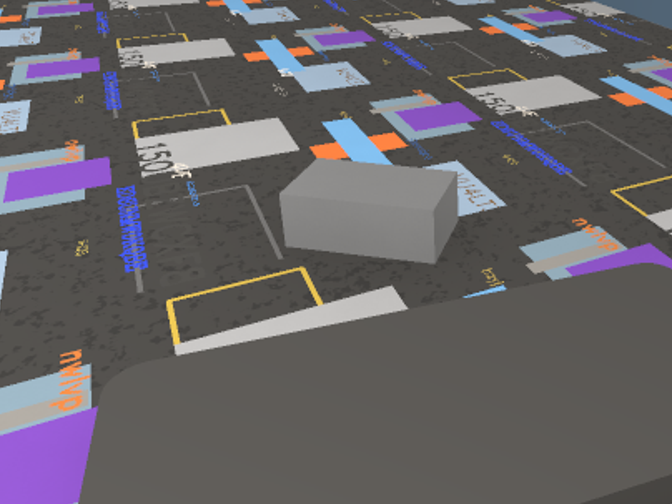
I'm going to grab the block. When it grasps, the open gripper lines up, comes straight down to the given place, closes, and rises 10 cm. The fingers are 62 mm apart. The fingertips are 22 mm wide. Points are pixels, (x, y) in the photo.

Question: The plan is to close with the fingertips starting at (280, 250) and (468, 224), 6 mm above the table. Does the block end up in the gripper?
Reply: No.
